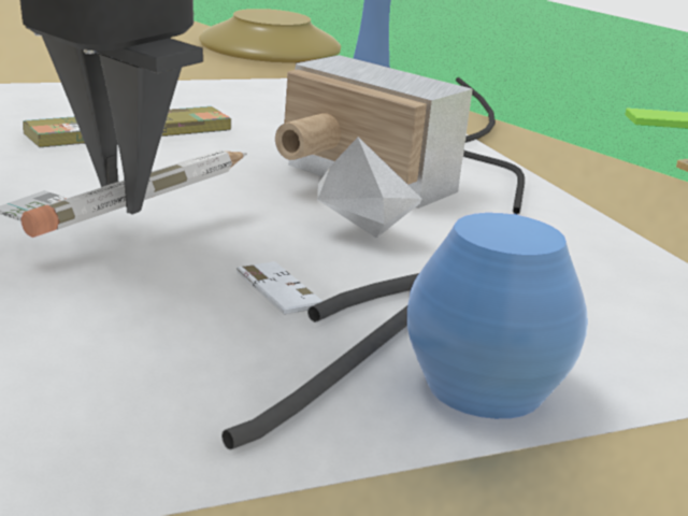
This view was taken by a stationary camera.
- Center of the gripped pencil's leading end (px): [246, 153]
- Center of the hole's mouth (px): [289, 141]
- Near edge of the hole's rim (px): [297, 139]
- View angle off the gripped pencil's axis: 52 degrees
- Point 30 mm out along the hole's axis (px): [247, 153]
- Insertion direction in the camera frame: [0.61, -0.26, 0.75]
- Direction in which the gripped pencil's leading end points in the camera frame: [0.69, -0.31, 0.65]
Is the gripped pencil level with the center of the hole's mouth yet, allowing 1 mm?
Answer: No
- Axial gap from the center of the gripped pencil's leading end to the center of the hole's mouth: 30.8 mm
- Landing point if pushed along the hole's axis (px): [289, 141]
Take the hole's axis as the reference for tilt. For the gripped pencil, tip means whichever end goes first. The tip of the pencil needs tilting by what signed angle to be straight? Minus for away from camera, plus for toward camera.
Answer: -8°
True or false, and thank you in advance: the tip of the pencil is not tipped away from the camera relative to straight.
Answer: True
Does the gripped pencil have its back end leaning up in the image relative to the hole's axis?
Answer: No
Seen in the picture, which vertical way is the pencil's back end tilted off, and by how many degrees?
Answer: Down, 2°
